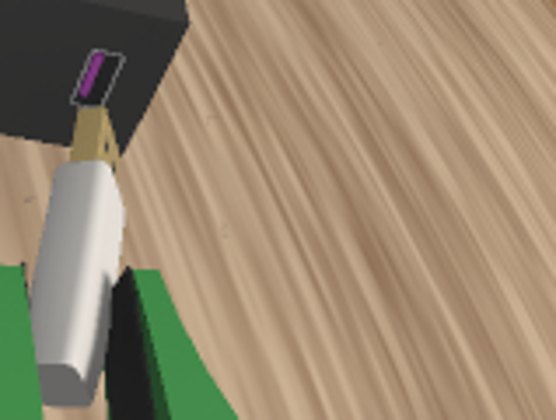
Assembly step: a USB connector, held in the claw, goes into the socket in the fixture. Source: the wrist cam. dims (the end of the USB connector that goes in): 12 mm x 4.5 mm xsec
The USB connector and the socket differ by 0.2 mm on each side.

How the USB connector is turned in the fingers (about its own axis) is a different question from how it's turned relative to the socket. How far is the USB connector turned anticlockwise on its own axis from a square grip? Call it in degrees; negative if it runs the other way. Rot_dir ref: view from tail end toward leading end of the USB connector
+31
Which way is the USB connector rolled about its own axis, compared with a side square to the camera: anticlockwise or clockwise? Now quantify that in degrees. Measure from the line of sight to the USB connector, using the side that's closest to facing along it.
19 deg anticlockwise
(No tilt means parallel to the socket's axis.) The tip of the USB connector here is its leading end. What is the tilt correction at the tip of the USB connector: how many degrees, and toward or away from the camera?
3° toward the camera
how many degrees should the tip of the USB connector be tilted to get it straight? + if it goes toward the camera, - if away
+3°
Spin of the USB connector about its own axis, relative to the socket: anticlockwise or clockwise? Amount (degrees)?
31 deg anticlockwise
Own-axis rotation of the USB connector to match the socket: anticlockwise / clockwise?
Clockwise
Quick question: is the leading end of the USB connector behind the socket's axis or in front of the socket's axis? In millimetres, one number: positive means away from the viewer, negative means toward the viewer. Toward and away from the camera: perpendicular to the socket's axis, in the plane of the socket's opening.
+5
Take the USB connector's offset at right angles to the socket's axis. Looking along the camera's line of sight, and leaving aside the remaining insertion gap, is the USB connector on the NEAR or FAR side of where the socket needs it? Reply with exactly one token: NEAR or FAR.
FAR
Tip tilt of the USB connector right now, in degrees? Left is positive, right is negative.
-7°
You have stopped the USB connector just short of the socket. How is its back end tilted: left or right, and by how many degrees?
Left, 7°
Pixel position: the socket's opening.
[96, 80]
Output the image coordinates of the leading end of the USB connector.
[99, 133]
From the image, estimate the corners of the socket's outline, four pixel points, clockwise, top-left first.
[93, 50], [122, 56], [99, 108], [71, 102]
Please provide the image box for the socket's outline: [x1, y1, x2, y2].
[71, 50, 122, 108]
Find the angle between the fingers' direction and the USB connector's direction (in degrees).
16
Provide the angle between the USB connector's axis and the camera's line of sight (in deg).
47
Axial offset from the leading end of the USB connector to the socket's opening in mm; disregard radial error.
7 mm
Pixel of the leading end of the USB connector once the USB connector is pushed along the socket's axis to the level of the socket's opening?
[98, 100]
